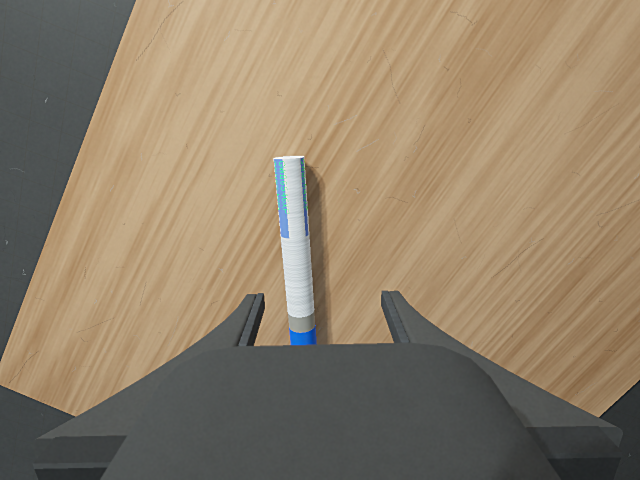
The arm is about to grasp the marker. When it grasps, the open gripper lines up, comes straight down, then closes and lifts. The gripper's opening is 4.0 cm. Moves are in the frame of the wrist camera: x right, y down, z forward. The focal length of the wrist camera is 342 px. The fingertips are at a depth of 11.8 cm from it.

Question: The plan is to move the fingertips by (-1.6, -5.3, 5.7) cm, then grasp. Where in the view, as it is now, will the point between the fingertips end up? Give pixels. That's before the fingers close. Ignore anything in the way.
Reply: (289, 176)

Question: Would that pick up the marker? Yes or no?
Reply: No

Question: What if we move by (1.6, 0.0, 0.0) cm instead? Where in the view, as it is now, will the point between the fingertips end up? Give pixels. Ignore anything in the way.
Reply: (369, 298)

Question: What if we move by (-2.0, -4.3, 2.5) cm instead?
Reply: (273, 184)

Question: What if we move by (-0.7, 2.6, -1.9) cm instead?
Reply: (298, 399)
